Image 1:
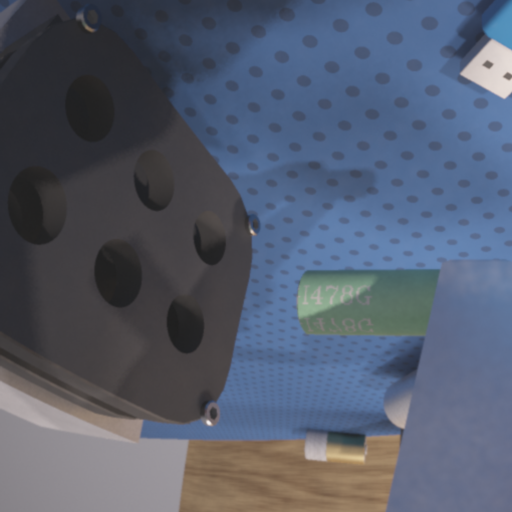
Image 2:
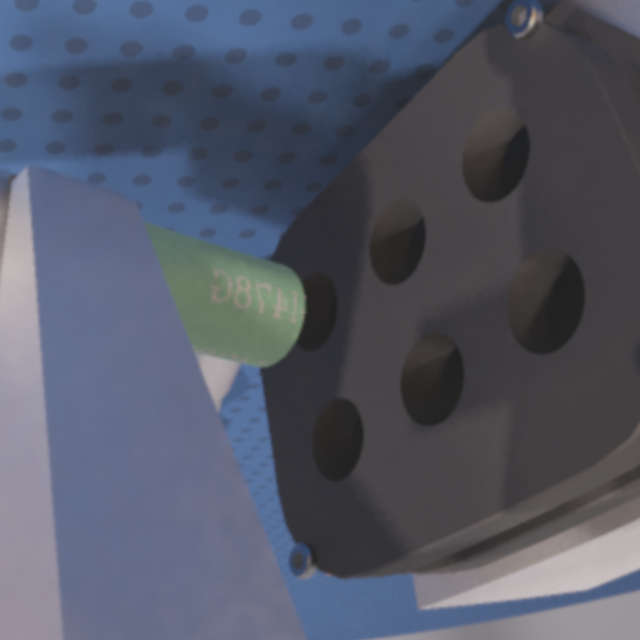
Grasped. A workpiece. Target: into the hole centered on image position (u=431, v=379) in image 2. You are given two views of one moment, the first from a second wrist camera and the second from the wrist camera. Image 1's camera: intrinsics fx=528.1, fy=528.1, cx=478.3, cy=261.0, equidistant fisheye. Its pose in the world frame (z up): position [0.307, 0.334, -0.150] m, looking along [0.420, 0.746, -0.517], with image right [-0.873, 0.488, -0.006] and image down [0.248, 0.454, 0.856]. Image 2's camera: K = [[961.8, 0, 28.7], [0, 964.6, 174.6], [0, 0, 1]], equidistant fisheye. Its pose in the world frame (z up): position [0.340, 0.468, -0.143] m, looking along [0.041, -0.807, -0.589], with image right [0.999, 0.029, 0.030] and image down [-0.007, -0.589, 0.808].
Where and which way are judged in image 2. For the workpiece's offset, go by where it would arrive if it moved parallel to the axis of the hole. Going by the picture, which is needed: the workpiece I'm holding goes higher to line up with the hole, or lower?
lower
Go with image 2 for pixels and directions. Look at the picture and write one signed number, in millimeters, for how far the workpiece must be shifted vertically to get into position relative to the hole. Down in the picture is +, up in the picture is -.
+4.9 mm
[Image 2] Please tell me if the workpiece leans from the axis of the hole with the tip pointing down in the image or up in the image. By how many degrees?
5° down
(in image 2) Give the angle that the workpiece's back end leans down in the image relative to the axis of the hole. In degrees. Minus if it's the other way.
-5
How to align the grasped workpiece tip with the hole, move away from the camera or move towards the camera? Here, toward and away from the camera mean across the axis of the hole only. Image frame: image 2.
Away
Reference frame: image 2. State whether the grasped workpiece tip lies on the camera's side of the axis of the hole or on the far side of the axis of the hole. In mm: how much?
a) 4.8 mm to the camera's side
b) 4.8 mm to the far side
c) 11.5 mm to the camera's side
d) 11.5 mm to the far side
c
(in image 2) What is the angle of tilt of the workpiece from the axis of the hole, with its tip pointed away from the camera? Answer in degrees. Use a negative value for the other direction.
8
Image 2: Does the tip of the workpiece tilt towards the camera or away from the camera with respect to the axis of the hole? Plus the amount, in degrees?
8° away
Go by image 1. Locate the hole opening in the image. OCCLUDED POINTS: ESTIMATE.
(119, 273)
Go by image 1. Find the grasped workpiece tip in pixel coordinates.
(306, 302)
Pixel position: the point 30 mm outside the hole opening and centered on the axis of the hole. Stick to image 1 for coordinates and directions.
(250, 257)
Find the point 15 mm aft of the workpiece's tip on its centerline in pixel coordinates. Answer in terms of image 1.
(396, 302)
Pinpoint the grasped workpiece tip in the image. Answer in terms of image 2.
(270, 316)
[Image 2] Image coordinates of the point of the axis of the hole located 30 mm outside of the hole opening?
(237, 358)
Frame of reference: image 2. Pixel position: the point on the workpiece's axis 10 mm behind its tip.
(194, 295)
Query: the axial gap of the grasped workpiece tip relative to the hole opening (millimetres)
33.8
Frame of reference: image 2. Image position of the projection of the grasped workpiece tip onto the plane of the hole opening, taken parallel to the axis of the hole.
(499, 346)
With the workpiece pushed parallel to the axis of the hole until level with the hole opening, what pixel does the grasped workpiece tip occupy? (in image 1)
(158, 311)
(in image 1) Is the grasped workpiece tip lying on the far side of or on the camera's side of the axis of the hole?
Far side
